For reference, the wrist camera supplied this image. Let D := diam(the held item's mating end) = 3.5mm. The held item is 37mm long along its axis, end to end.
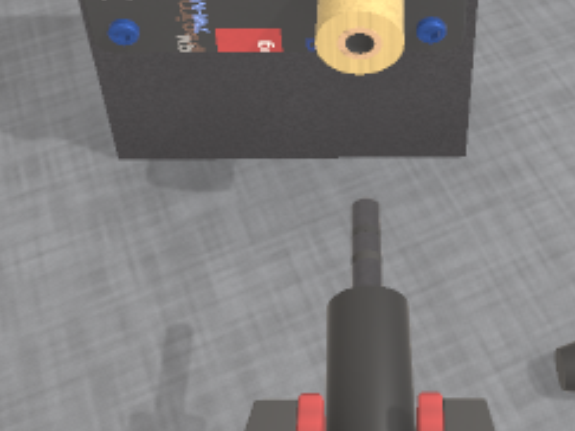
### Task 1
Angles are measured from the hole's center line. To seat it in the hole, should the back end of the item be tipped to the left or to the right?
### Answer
left

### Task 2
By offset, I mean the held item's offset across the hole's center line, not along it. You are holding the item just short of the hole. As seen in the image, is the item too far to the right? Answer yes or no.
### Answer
Yes

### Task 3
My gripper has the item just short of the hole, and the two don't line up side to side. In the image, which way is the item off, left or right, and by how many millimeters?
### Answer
Right, 1 mm

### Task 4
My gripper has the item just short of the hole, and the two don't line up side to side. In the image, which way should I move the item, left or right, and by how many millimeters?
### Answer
Left, 1 mm

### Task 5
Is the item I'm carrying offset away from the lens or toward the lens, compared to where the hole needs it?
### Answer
It's offset away from the lens.
